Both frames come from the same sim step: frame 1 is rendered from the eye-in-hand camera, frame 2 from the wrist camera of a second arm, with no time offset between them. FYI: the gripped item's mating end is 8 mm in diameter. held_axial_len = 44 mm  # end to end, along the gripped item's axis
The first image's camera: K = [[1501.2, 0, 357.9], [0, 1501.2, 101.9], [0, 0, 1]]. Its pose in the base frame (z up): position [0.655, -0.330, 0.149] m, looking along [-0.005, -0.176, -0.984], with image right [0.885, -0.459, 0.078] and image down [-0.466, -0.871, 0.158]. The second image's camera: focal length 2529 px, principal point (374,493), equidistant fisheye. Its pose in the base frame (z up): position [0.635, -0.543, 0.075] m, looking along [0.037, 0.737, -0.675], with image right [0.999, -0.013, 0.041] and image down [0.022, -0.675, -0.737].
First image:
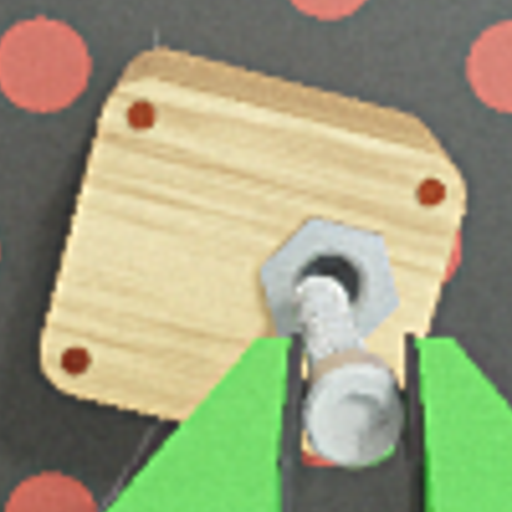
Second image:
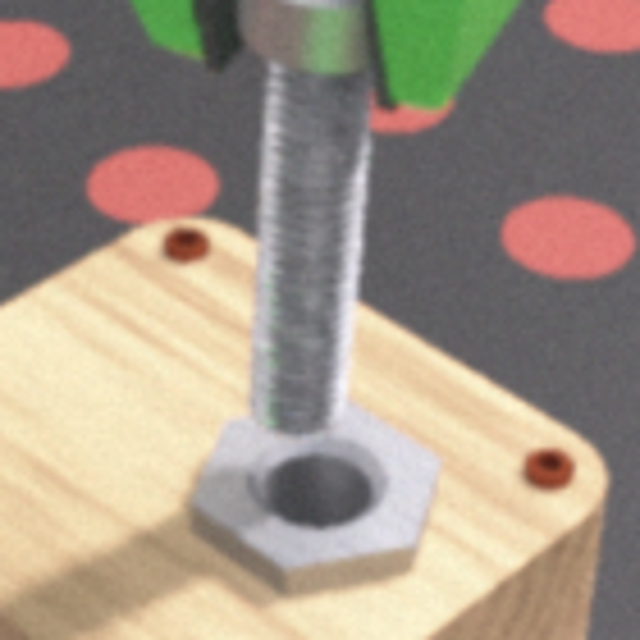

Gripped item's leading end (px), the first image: (318,301)
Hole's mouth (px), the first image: (330,287)
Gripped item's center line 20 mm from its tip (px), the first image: (333,348)
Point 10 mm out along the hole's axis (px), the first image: (334,307)
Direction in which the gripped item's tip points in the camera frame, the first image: [-0.13, -0.18, 0.98]
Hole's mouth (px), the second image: (317,480)
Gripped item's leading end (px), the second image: (296,410)
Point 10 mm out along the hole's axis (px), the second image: (320,387)
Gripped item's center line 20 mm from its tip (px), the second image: (310,215)
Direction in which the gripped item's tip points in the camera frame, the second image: [-0.07, 0.71, 0.70]
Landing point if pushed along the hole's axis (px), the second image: (294,472)
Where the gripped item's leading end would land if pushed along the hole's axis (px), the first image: (316,288)

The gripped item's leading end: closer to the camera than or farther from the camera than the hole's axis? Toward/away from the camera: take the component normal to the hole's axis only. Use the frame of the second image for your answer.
Farther

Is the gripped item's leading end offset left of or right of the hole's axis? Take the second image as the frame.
Left

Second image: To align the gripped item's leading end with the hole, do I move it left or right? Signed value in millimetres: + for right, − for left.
2

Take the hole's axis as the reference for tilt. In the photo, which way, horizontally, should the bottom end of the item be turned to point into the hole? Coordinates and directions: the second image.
Right
